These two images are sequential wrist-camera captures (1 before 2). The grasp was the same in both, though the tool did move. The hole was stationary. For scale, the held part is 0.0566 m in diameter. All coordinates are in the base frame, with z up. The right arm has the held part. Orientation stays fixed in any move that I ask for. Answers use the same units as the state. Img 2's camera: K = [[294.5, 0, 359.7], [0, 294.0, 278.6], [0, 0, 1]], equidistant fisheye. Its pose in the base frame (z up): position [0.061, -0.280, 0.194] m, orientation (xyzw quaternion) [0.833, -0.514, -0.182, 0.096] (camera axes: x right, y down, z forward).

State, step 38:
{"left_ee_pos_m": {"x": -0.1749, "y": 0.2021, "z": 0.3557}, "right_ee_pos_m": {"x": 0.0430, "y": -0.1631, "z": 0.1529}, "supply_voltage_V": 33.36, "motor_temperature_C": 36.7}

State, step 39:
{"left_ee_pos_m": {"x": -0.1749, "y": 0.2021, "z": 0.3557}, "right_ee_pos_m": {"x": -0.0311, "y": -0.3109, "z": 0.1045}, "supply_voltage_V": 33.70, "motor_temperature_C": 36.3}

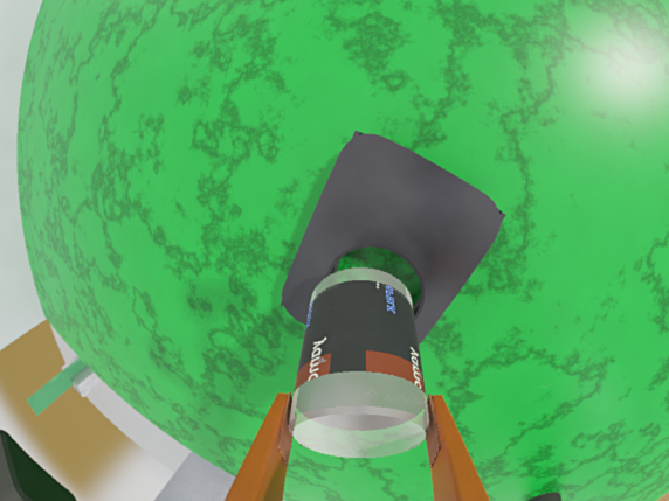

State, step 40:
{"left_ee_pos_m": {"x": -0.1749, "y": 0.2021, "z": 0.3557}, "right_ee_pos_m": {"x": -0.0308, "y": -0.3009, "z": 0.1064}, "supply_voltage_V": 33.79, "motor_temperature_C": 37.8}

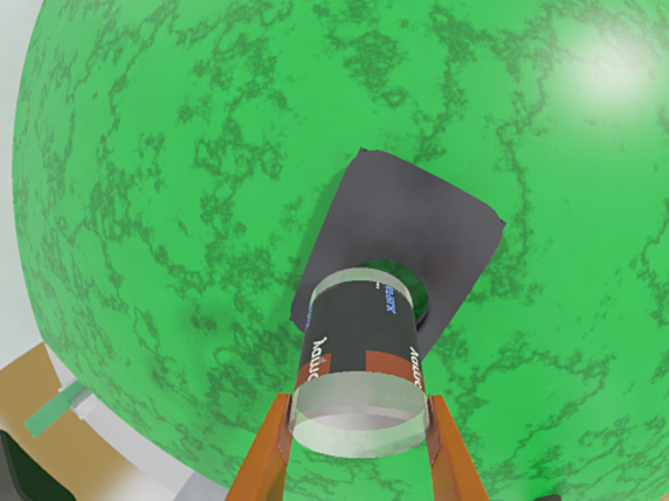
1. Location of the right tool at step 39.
{"x": -0.0311, "y": -0.3109, "z": 0.1045}
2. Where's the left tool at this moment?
{"x": -0.1749, "y": 0.2021, "z": 0.3557}
